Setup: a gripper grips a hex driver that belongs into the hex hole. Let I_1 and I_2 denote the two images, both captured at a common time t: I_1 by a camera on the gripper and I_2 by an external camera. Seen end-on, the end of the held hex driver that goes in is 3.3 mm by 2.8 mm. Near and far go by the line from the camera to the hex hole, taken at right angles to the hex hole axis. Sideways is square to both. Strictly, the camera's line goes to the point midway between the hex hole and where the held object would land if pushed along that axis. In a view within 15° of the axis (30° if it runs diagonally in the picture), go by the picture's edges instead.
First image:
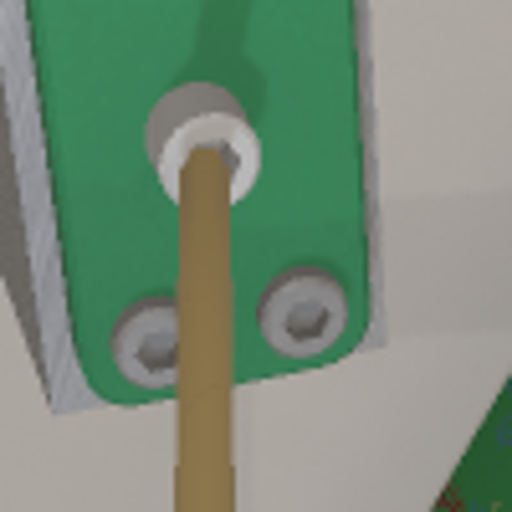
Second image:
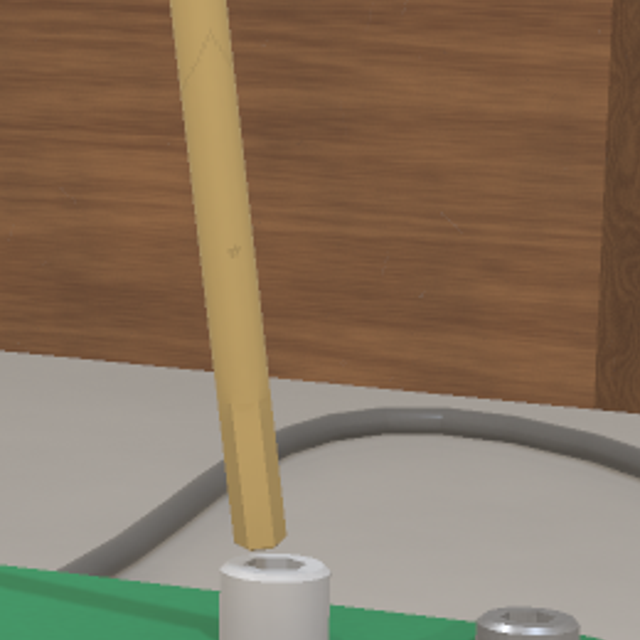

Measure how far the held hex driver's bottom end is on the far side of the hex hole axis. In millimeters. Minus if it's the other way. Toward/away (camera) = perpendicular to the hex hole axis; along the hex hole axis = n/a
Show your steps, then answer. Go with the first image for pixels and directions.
The first image: tip at (204,169), hex hole at (212,166)
The second image: tip at (260,542), hex hole at (275,563)
Let g be the gap along the axis, d the offset away from the first image's camera, and s the offset to the right in the first image
s ≈ -0.5 mm
In the first image it looks -0.1 mm out along the axis: 0.5 g + 0.87 d = -0.1
In the second image it looks 1.3 mm out along the axis: 0.98 g - 0.01 d + 0.22 s = 1.3
Solving: g = 1.4 mm, d = -0.9 mm
Final answer: -0.9
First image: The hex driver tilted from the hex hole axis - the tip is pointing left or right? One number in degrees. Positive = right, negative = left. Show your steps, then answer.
Tip at (204,169)
30 mm back along its center line: (204,405)
If it were straight, that would be at (322,411)
The difference has a component of 102.5 px left
At about 17.5 px/mm, that's 102.5 / 17.5 = 5.9 mm
Its tail end leans asin(5.9 / 30) = 11° that way, so its tip points right
Final answer: 11
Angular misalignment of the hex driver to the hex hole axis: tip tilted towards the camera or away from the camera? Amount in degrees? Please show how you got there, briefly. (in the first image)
Tip at (204,169)
30 mm back along its center line: (204,405)
If it were straight, that would be at (322,411)
The difference has a component of 53.0 px towards the camera
At about 14.7 px/mm, that's 53.0 / 14.7 = 3.6 mm
Its tail end leans asin(3.6 / 30) = 7° that way, so its tip points away from the camera
Final answer: Away, 7 degrees
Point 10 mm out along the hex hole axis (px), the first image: (248,240)
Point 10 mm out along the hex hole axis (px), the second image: (279,407)
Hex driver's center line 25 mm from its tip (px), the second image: (216,163)
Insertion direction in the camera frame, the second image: [0.01, 0.98, 0.20]
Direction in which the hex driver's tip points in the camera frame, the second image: [0.16, 0.92, 0.36]
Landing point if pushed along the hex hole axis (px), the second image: (260,565)
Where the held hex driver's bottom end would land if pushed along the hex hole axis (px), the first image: (199,158)
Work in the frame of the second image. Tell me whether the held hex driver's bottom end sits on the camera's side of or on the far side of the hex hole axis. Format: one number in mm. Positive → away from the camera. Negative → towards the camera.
-0.5
